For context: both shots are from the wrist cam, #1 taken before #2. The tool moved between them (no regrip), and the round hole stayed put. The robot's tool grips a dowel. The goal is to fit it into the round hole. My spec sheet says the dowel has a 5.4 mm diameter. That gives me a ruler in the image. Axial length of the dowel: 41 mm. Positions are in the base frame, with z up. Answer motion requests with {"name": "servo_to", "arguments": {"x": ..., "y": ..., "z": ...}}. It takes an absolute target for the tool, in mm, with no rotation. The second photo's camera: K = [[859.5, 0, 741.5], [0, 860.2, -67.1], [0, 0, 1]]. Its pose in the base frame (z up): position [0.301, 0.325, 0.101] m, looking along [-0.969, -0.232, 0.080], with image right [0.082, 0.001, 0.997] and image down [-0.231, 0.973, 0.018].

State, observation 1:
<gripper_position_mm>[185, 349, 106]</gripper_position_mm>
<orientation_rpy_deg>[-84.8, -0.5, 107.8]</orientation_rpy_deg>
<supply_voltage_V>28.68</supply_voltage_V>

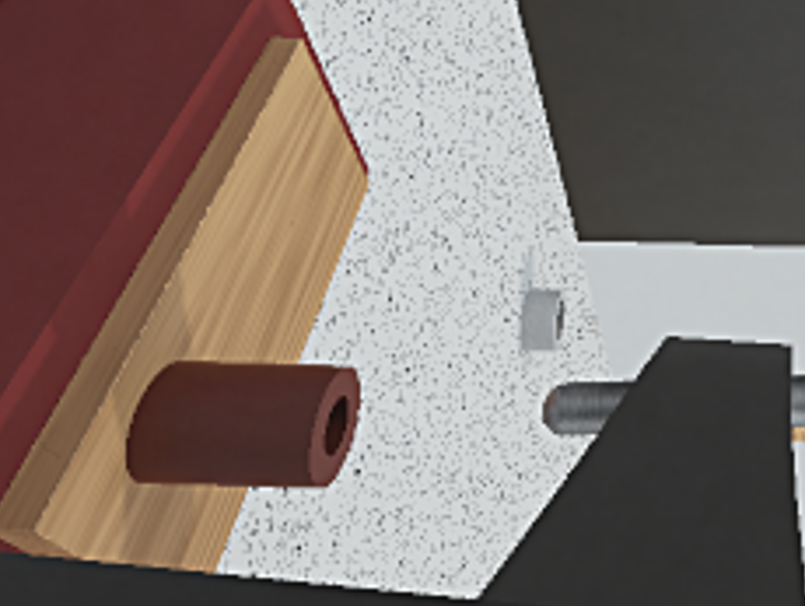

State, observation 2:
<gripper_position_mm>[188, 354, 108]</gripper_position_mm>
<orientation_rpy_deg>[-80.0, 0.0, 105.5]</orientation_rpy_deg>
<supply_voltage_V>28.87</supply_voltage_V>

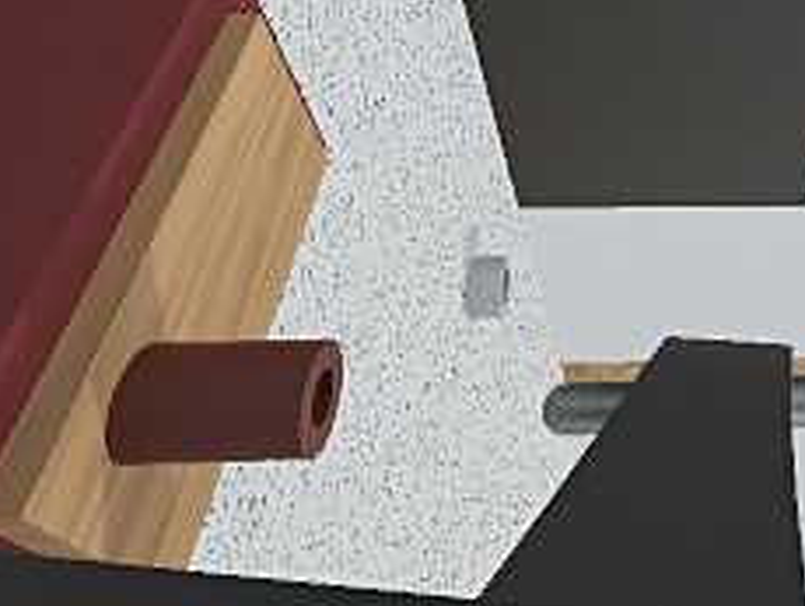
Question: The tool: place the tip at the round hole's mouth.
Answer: {"name": "servo_to", "arguments": {"x": 184, "y": 353, "z": 82}}

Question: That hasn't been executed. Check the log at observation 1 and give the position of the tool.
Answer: [185, 349, 106]

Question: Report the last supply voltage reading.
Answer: 28.87 V
